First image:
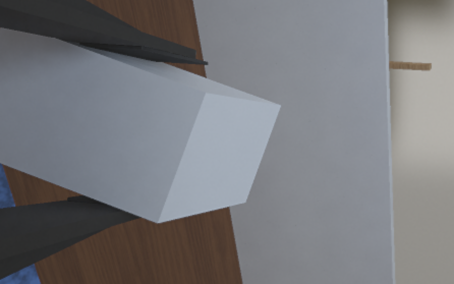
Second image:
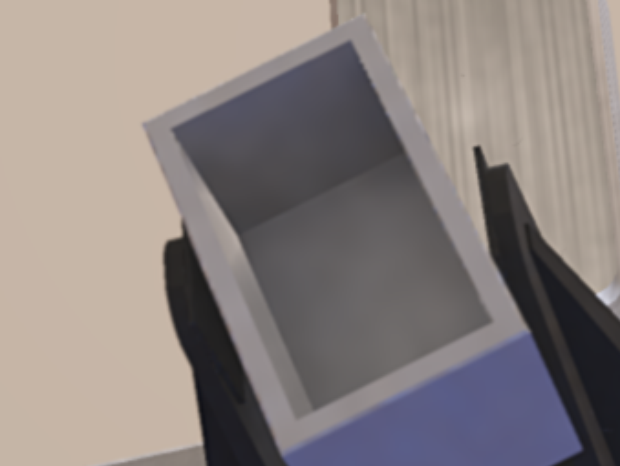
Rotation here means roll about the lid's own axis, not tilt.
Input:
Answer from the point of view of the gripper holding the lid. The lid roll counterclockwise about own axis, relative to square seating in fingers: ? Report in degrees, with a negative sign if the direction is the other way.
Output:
-16
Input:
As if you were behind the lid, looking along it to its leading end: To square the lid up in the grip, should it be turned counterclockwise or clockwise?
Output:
counterclockwise
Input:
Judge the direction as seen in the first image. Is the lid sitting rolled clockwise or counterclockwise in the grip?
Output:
clockwise
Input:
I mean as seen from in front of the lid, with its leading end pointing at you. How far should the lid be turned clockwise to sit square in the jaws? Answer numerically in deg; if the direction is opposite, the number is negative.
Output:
16
